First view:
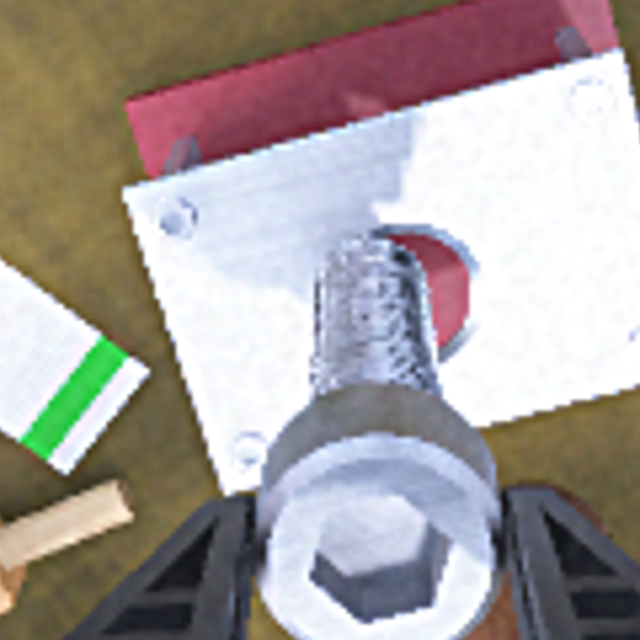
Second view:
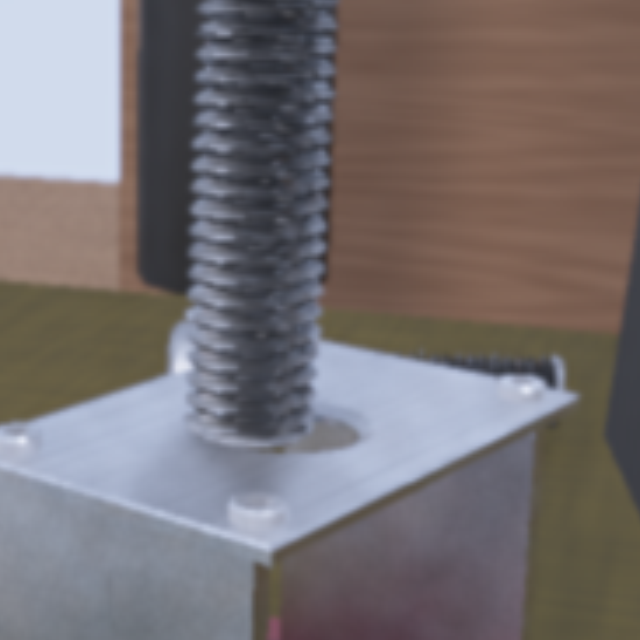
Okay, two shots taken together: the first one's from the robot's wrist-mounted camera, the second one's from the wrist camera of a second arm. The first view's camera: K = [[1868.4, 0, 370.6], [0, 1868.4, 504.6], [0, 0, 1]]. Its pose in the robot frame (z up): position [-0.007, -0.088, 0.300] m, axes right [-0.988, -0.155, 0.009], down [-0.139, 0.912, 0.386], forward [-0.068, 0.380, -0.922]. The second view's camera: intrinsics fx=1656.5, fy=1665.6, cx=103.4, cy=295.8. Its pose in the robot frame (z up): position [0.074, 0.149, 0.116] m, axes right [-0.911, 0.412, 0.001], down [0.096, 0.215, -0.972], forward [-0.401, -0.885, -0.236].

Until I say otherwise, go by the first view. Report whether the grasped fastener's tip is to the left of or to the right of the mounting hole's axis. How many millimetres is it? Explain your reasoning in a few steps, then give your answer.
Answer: Tip at x=371, y=291, mounting hole at x=409, y=297
Gap along the axis ≈ 0.4 mm
Pushed straight in, it lands at x=371, y=290
Its miss has a component of 37.3 px to the left
Scale that way ≈ 7.32 px/mm
Offset = 37.3 / 7.32 = 5.1 mm
=> Left, 5.1 mm
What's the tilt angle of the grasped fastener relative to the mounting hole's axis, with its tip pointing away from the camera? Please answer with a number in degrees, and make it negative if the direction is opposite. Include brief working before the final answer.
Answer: If it were straight, the grasped fastener would be seen about 16° from end-on
It's seen about 18° from end-on
Its tail end leans 18 - 16 = 2° further from the camera, so its tip points nearer to the camera
=> -2
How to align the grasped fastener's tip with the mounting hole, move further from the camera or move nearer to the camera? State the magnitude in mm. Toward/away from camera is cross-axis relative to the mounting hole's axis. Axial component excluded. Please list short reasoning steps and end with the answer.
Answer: The first view: tip at x=371, y=291, mounting hole at x=409, y=297
The second view: tip at x=249, y=427, mounting hole at x=287, y=424
Let g be the gap along the axis, d the offset away from the first view's camera, and s the offset to the right in the first view
s ≈ -5.1 mm
In the first view it looks -1.3 mm out along the axis: 0.28 g + 0.96 d + 0.03 s = -1.3
In the second view it looks -0.4 mm out along the axis: 0.95 g - 0.22 d + 0.21 s = -0.4
Solving: g = 0.4 mm, d = -1.3 mm
=> Further, 1.3 mm
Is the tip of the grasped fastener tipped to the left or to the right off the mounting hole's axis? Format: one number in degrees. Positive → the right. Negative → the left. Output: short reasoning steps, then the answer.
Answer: Tip at x=371, y=291
50 mm back along its center line: x=376, y=430
If it were straight, that would be at x=375, y=417
The difference has a component of 0.3 px to the left
At about 8.94 px/mm, that's 0.3 / 8.94 = 0.0 mm
Its tail end leans asin(0.0 / 50) = 0° that way
=> 0
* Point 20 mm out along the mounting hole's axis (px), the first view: x=413, y=342
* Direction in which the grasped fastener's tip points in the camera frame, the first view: [-0.01, -0.41, 0.91]
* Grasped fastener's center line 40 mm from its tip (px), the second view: x=263, y=94
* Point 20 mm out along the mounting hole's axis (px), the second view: x=291, y=263
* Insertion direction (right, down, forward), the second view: [0.00, 0.97, 0.24]
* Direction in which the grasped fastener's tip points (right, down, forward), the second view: [-0.02, 0.97, 0.26]
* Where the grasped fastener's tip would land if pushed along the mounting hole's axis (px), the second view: x=249, y=430
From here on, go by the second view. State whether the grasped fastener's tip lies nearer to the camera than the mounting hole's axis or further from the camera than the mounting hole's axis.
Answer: Nearer
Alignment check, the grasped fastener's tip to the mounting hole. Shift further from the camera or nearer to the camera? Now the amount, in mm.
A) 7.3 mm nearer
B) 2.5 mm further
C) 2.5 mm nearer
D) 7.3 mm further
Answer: B
